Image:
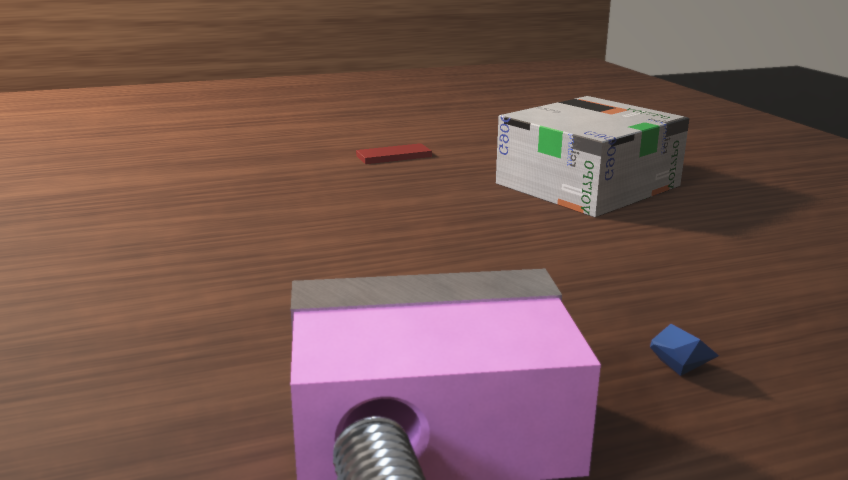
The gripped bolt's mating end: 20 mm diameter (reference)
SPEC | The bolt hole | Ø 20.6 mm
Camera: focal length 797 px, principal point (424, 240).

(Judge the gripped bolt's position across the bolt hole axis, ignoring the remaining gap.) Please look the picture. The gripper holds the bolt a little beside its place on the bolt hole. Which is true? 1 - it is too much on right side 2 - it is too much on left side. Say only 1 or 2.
2
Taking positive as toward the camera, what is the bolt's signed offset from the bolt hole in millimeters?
+1 mm
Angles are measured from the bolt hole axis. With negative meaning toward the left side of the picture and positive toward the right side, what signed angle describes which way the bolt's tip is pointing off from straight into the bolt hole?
-8°
